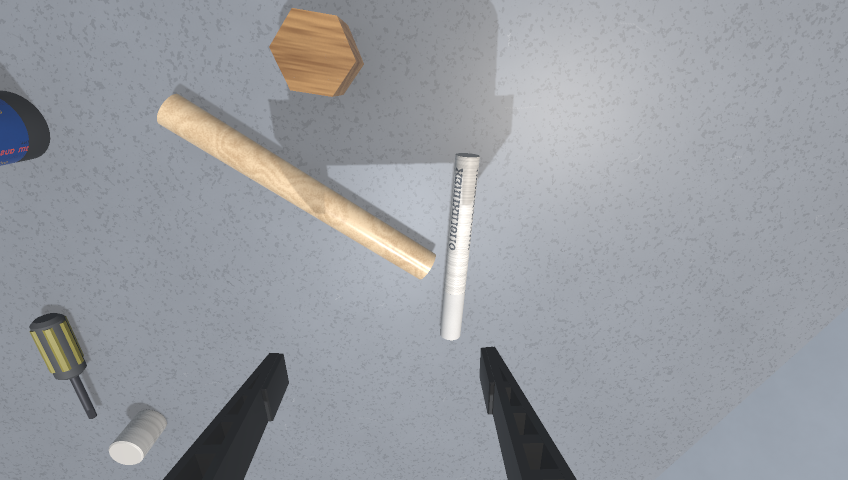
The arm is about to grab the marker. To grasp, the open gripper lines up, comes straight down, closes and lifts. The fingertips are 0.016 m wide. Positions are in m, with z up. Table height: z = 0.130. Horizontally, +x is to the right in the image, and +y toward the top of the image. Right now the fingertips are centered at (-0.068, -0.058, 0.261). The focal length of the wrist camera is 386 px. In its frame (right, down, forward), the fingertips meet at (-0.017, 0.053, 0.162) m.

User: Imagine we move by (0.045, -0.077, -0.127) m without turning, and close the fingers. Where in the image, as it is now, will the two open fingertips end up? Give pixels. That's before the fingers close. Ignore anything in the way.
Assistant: (404, 335) and (505, 332)

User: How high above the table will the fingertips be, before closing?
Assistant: 0.004 m

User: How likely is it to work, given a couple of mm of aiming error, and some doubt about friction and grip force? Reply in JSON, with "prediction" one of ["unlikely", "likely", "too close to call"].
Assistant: {"prediction": "likely"}

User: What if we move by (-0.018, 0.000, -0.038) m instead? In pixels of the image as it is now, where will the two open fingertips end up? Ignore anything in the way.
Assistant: (273, 316) and (432, 312)

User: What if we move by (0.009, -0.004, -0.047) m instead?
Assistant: (331, 313) and (482, 308)

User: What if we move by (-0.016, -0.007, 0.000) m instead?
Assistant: (251, 382) and (441, 376)

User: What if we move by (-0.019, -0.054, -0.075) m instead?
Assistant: (304, 355) and (428, 351)
